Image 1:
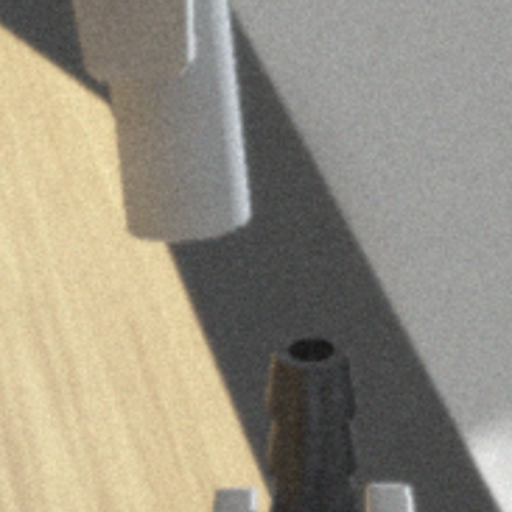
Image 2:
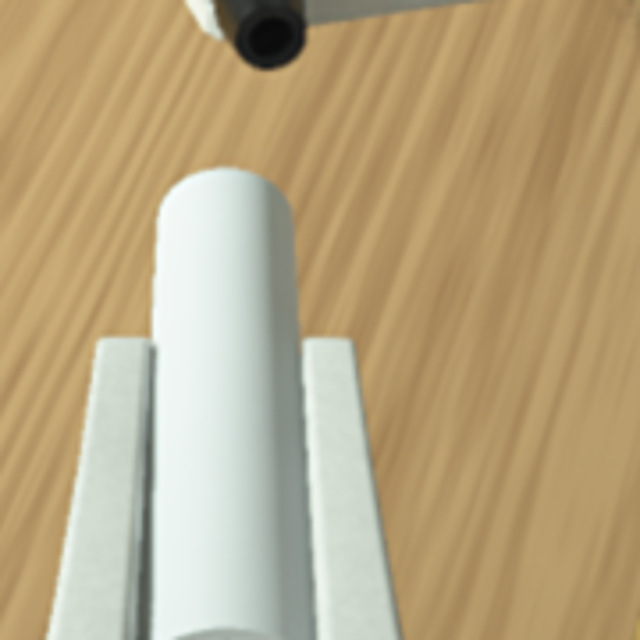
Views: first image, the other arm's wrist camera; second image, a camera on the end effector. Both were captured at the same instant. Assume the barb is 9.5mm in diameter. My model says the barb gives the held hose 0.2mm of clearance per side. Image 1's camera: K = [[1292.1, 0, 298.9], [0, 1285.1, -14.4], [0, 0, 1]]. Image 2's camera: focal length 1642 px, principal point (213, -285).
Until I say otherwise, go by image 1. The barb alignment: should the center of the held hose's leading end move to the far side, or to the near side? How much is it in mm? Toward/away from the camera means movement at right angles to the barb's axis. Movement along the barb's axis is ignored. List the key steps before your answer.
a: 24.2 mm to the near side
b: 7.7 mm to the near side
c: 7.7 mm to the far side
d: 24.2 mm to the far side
Image 1: leading end at (188, 225), barb at (311, 349)
Image 2: leading end at (226, 220), barb at (271, 38)
Let g be the gap along the axis, d the offset away from image 1's camera, and s the offset to the right in image 1
s ≈ -12.2 mm
In image 1 it looks 12.6 mm out along the axis: 0.87 g + 0.5 d + 0.03 s = 12.6
In image 2 it looks -10.2 mm across the axis (right is positive): -0.97 d + 0.22 s = -10.2
Solving: g = 10.5 mm, d = 7.7 mm
=> b
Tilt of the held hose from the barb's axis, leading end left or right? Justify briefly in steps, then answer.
Leading end at (188, 225)
10 mm back along its center line: (178, 130)
If it were straight, that would be at (185, 134)
The difference has a component of 8.0 px left
At about 9.81 px/mm, that's 8.0 / 9.81 = 0.8 mm
Its back end leans asin(0.8 / 10) = 5° that way, so its leading end points right
=> right
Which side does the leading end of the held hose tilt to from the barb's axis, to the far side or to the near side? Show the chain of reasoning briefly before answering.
Leading end at (188, 225)
10 mm back along its center line: (178, 130)
If it were straight, that would be at (185, 134)
The difference has a component of 6.1 px to the far side
At about 3.47 px/mm, that's 6.1 / 3.47 = 1.8 mm
Its back end leans asin(1.8 / 10) = 10° that way, so its leading end points to the near side
=> near side
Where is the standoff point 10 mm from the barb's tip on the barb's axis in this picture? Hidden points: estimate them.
(310, 258)
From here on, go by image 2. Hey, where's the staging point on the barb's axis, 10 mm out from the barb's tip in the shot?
(292, 91)
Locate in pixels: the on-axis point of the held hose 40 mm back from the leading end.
(226, 605)
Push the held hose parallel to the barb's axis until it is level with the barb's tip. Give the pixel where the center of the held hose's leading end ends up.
(208, 157)
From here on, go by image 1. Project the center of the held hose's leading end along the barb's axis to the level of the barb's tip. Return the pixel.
(191, 316)
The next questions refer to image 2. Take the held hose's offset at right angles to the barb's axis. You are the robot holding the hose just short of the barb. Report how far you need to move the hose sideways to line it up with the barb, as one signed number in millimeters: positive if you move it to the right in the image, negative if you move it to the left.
+9.6 mm
